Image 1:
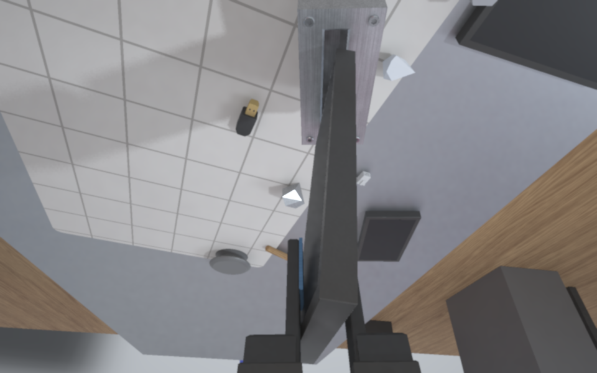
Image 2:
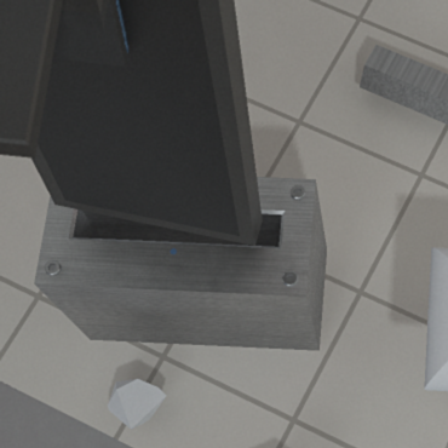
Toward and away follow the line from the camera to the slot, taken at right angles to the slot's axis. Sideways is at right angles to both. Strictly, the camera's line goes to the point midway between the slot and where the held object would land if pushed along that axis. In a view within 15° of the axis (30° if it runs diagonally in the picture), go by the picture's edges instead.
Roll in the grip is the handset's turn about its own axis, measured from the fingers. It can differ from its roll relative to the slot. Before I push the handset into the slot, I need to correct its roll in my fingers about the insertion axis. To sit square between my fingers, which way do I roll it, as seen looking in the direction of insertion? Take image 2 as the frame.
Counterclockwise
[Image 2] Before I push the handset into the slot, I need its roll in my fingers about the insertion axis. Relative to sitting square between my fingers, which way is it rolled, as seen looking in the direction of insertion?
Clockwise
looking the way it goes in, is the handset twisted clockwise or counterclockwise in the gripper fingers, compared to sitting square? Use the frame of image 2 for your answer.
clockwise
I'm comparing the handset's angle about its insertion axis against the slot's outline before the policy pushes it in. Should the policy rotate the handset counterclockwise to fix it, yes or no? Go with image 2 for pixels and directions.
Yes.
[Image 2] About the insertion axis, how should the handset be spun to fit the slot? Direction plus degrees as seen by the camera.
CCW 9°
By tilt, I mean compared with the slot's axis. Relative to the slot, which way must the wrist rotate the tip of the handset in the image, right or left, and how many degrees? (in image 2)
Right, 5 degrees
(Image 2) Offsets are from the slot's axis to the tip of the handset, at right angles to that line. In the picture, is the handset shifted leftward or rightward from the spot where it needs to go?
It's shifted leftward.
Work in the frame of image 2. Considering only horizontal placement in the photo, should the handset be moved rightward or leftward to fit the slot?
It should be moved rightward.
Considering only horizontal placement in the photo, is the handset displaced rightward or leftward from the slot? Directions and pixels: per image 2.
It's displaced leftward.
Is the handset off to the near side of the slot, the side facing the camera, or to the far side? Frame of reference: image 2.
far
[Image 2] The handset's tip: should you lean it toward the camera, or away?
away
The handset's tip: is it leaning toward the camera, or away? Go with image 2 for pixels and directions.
toward
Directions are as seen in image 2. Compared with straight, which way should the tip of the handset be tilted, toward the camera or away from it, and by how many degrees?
Away from the camera, 2°
